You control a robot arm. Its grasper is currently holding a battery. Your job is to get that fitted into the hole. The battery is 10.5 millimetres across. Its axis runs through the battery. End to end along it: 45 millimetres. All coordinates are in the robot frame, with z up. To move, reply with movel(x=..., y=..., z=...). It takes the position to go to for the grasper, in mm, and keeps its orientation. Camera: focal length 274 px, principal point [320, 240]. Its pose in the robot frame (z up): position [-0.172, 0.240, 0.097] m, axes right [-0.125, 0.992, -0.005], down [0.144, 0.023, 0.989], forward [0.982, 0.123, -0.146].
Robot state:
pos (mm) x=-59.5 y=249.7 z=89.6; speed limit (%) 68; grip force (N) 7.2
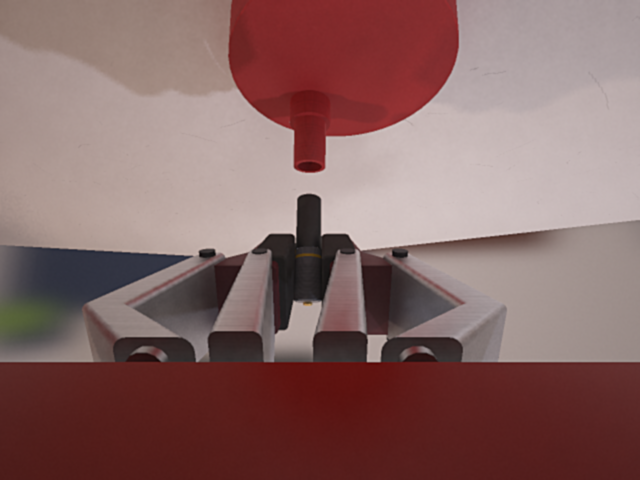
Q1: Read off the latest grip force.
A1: 7.2 N

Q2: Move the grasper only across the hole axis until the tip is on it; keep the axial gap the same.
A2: movel(x=-59.5, y=249.7, z=89.6)

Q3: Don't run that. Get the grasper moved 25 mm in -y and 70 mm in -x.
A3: movel(x=-129.5, y=224.7, z=89.6)
